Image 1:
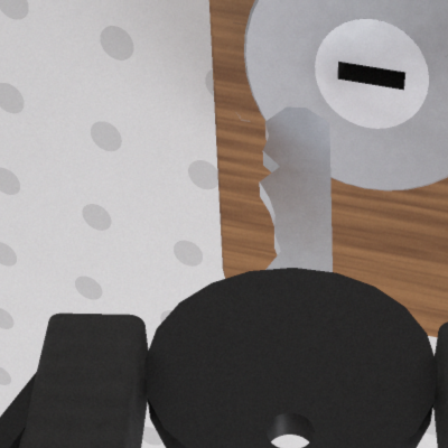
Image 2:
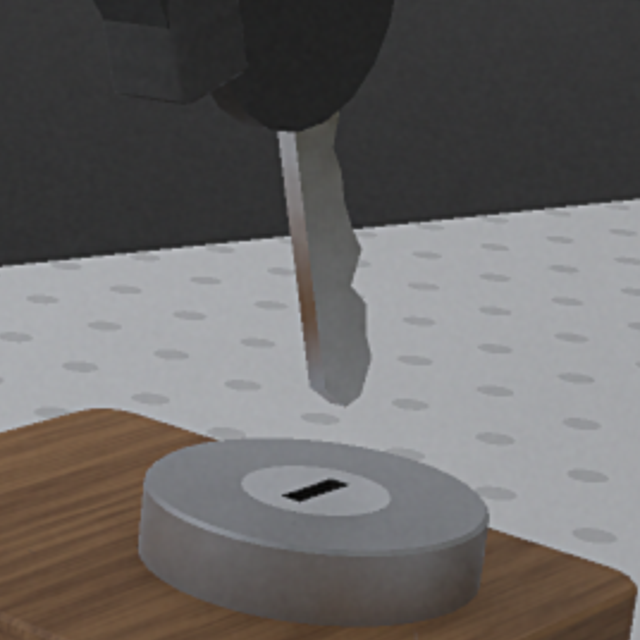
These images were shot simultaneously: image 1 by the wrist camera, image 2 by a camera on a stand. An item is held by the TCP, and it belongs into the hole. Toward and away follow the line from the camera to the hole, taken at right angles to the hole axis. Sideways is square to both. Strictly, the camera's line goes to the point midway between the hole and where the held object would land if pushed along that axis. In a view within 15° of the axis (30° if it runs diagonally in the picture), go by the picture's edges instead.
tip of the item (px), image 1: (296, 114)
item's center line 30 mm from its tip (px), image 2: (310, 99)
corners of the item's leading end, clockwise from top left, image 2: (330, 403), (344, 392), (360, 396), (346, 407)
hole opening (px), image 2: (315, 490)
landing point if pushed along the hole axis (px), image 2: (337, 468)
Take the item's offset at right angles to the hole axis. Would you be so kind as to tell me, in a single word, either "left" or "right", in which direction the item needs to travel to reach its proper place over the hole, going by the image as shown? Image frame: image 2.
left
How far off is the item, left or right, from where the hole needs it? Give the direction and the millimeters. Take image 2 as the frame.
1.7 mm right
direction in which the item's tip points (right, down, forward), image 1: [0.00, -0.74, 0.67]
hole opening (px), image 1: (371, 75)
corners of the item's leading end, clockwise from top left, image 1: (286, 107), (306, 107), (305, 121), (286, 120)
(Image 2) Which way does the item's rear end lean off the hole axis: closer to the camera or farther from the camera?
closer
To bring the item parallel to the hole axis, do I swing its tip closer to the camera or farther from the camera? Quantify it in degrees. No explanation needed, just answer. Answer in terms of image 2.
closer, 12°
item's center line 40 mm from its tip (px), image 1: (291, 367)
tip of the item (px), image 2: (345, 399)
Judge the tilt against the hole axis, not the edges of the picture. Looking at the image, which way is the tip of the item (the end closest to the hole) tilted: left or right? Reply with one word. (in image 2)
right
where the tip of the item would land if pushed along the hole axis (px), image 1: (313, 85)
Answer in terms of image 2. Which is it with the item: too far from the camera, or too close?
Too far from the camera, 7.2 mm.
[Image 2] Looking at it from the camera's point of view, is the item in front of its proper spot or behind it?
behind
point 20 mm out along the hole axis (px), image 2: (340, 279)
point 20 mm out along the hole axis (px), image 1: (322, 166)
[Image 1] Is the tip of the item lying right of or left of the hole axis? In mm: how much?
left, 5.3 mm
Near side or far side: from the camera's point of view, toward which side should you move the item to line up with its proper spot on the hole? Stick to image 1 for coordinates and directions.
Near side
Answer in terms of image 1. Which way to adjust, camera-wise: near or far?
Near.
